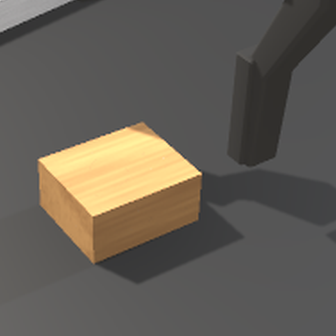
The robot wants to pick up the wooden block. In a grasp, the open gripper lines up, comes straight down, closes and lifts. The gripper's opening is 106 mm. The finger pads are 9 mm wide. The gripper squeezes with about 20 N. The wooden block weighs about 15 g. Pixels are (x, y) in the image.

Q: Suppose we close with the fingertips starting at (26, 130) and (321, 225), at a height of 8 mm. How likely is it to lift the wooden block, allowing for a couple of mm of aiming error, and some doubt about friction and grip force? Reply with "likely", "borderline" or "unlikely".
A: unlikely
